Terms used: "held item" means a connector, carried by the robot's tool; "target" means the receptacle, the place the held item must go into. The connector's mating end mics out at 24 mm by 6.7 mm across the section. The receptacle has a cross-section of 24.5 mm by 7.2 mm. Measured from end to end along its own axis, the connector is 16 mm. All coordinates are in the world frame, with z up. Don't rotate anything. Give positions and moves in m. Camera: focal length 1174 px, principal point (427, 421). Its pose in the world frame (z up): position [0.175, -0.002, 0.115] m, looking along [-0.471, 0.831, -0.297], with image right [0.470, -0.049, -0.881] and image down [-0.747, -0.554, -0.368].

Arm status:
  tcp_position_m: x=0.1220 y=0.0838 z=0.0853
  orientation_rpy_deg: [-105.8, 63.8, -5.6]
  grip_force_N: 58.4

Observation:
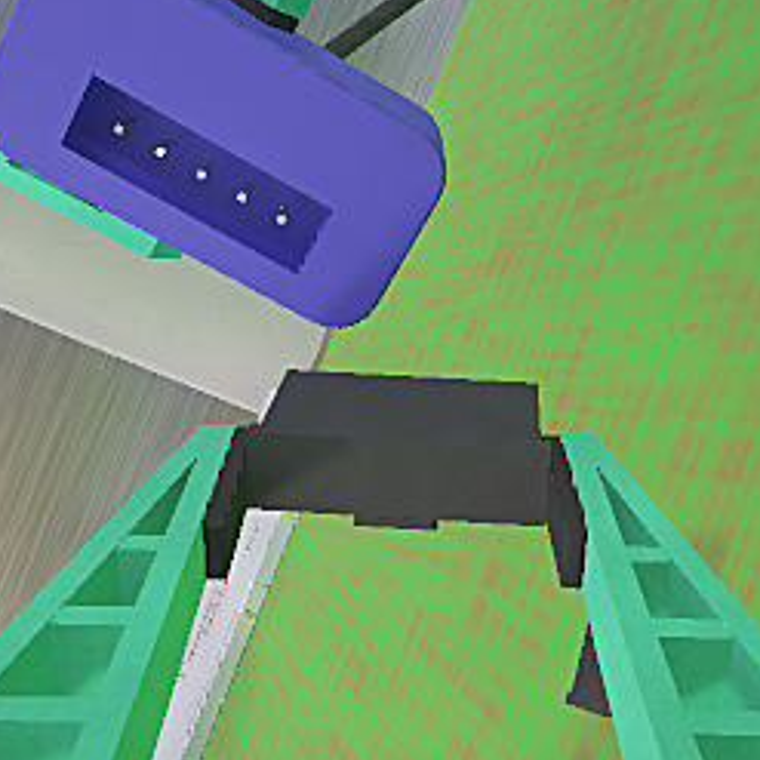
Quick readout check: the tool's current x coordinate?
0.1220
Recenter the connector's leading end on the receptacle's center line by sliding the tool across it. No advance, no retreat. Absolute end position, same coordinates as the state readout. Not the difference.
x=0.1316 y=0.0886 z=0.1124
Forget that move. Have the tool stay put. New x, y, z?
x=0.1220 y=0.0838 z=0.0853
